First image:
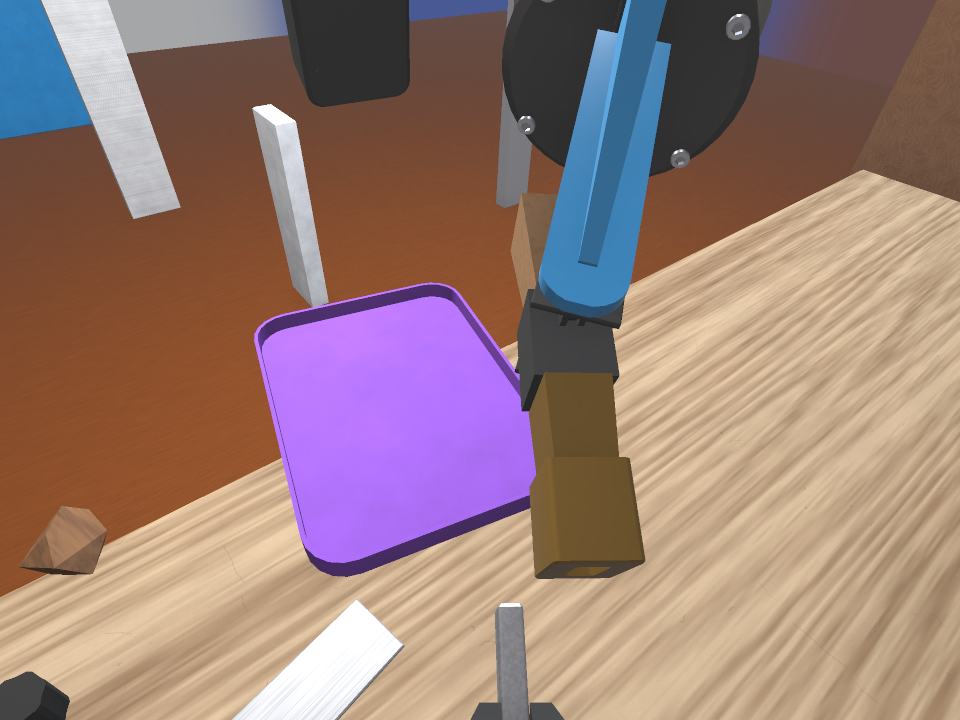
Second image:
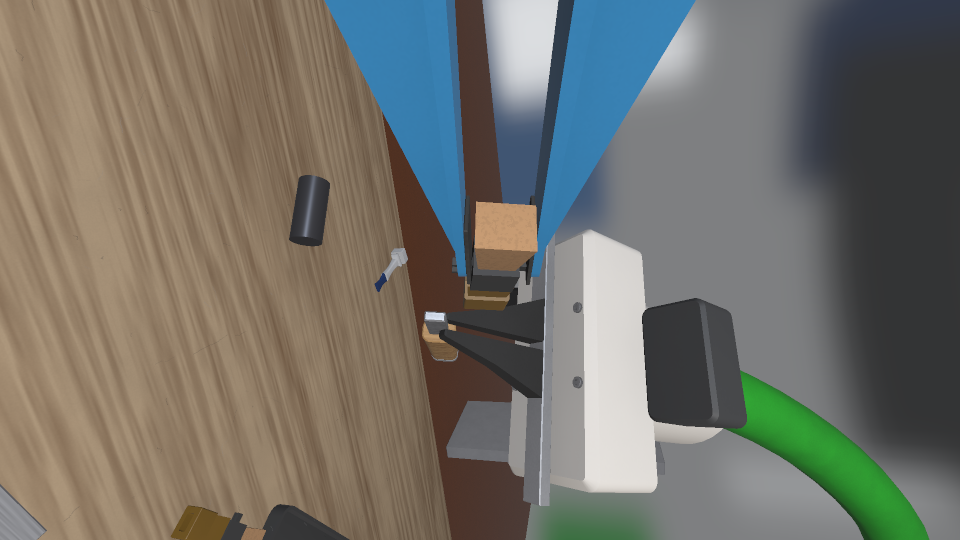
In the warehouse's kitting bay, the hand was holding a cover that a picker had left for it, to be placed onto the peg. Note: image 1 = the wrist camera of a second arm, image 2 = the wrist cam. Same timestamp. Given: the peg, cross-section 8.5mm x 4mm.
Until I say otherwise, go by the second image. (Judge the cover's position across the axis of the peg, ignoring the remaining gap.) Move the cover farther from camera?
No
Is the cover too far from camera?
Yes
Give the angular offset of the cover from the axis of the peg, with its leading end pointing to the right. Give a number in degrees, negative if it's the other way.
-3
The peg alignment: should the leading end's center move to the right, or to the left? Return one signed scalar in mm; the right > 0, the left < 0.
-19.7
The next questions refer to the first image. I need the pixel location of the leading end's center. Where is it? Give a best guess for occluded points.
(585, 571)
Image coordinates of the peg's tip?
(508, 606)
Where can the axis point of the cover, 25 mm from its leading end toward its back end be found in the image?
(568, 403)
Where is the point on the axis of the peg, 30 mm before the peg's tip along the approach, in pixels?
(500, 435)
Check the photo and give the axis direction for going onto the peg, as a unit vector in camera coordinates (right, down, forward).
[0.02, 0.86, -0.51]
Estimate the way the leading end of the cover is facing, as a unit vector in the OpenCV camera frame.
[0.02, 0.88, -0.47]
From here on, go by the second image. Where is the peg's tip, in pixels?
(434, 316)
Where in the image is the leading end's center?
(483, 295)
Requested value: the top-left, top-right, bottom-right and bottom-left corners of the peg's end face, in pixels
(425, 312), (444, 313), (443, 320), (425, 319)
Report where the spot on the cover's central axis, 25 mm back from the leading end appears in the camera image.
(490, 274)
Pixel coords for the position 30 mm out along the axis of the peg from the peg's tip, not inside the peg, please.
(428, 294)
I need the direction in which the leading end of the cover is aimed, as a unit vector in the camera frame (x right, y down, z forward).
[-0.08, 0.36, 0.93]
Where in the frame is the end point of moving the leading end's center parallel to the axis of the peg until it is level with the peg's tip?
(483, 296)
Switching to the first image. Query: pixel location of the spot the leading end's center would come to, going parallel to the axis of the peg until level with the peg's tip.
(587, 587)
